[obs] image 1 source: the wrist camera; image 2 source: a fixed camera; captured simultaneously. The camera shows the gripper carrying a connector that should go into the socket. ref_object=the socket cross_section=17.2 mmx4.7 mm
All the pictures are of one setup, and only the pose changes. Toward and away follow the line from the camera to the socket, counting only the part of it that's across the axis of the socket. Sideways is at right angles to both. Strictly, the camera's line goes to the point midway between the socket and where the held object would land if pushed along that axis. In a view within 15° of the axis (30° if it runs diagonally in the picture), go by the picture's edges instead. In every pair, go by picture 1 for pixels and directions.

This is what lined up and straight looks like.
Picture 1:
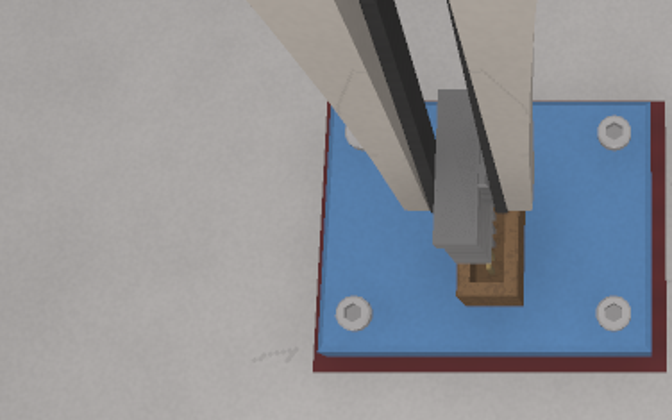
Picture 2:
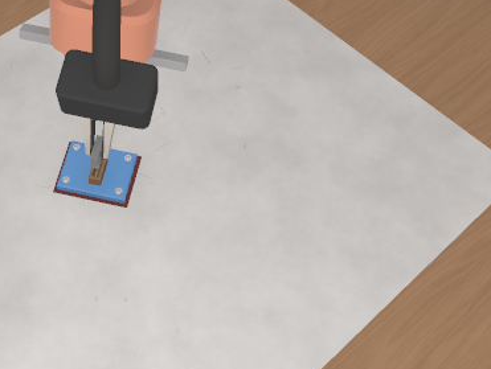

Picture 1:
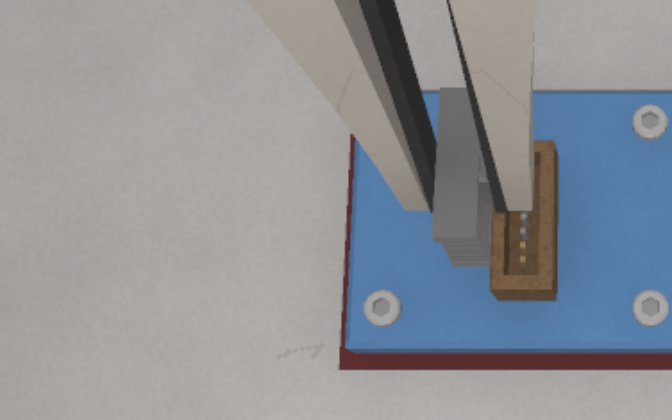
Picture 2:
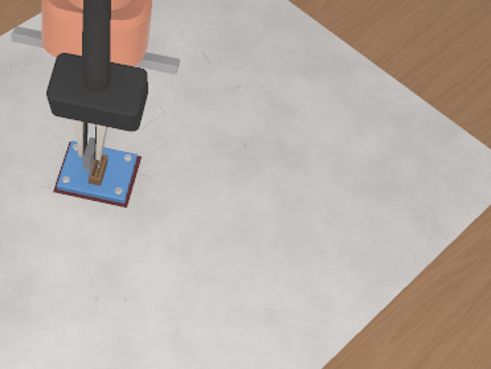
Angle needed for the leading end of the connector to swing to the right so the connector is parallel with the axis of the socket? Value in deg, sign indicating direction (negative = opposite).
+2.7

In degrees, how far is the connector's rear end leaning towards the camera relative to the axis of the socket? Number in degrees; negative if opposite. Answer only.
-4.6

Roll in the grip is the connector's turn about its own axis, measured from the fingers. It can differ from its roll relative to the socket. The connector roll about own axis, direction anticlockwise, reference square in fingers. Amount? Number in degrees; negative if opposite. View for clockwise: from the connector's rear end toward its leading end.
0.0

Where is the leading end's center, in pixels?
[475, 205]
